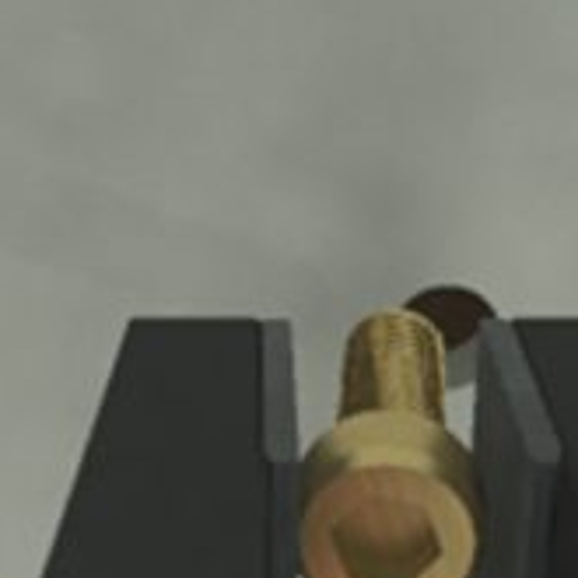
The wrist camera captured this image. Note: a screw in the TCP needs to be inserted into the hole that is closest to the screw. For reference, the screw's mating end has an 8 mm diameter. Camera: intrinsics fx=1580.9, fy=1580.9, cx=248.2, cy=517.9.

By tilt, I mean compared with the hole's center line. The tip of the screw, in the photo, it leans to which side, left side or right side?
right

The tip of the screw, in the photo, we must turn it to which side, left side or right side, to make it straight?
left

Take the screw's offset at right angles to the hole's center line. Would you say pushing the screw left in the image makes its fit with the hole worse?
Yes

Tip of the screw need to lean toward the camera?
Yes

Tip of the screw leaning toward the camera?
No
